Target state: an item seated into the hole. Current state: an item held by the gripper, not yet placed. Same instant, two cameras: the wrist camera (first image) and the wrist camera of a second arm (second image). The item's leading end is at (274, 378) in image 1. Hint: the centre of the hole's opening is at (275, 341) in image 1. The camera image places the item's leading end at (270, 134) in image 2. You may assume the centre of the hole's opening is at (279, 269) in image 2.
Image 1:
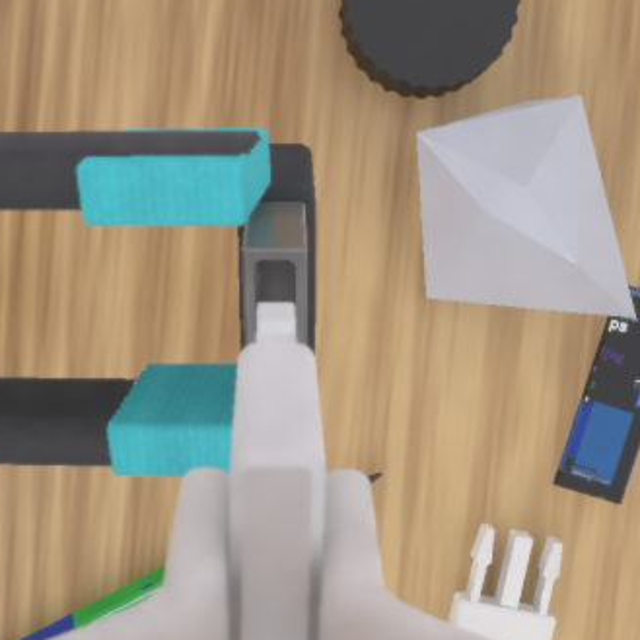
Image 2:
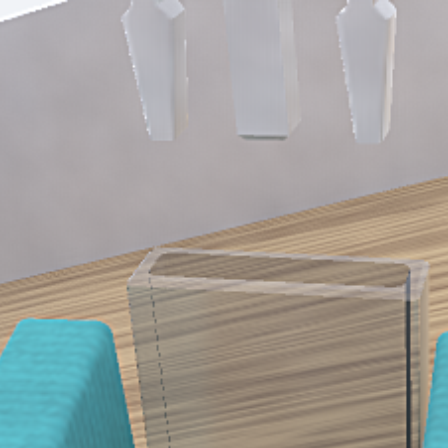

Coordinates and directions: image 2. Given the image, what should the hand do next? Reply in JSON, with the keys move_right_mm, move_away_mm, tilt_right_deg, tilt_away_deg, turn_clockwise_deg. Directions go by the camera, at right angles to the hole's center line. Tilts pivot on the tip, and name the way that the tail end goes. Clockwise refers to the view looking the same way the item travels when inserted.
{"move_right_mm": 0.1, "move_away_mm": 0.0, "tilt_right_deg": 2, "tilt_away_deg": -1, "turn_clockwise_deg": -2}
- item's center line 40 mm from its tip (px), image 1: (275, 572)
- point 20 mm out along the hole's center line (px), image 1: (273, 414)
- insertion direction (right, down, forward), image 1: [-0.07, -0.36, 0.93]
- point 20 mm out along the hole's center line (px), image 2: (263, 12)
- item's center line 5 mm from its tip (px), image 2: (263, 67)
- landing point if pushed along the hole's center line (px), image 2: (278, 269)
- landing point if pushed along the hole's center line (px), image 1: (275, 341)
